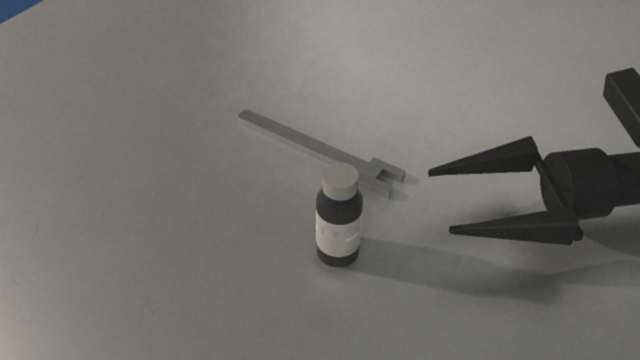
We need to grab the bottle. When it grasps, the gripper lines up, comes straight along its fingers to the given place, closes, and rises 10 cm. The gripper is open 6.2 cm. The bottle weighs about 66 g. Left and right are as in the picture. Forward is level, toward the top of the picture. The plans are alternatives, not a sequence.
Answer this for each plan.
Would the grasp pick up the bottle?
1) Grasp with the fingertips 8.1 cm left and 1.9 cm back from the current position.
Yes.
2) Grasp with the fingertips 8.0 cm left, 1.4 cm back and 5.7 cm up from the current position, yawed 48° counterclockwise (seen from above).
No.
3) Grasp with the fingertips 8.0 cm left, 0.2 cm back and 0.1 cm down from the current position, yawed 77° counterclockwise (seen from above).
No.
